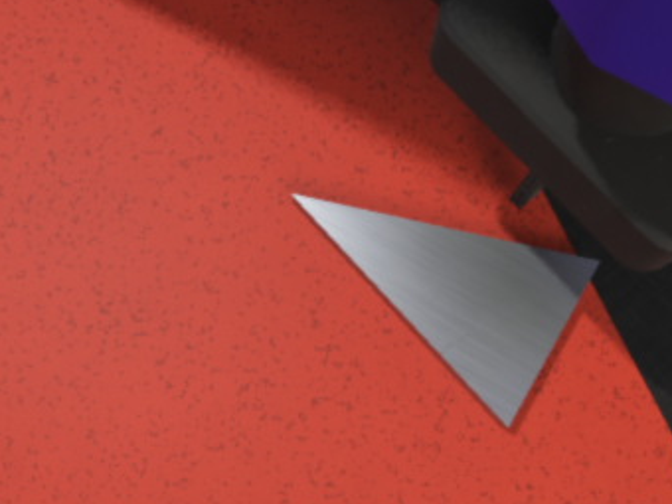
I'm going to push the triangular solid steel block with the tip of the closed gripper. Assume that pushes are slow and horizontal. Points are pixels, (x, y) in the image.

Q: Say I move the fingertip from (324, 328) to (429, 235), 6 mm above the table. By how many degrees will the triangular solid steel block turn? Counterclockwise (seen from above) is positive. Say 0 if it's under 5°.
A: -33
